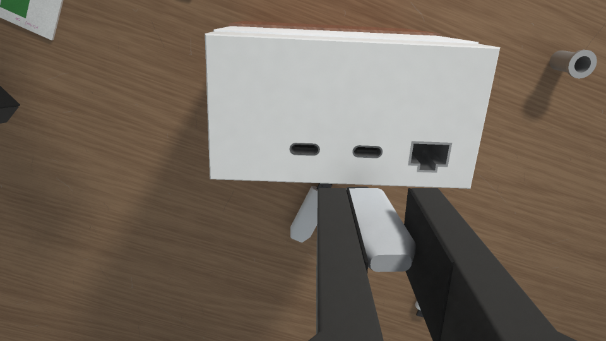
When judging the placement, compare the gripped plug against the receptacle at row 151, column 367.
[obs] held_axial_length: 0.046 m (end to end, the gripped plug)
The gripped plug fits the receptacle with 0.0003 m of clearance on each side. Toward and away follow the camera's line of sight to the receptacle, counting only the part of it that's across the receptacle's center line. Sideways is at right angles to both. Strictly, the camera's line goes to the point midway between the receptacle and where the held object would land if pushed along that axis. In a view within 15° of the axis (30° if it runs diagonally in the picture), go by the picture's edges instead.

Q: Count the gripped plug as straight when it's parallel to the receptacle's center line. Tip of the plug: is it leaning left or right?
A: Left.
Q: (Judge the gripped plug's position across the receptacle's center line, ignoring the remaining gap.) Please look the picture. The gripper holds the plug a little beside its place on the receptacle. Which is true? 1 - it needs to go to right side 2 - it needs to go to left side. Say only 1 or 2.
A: 1
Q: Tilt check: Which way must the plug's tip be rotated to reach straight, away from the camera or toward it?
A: The tip must be rotated 2° toward the camera.
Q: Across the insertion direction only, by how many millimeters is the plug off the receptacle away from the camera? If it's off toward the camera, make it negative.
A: +10.3 mm
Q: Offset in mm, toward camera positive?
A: -10.3 mm
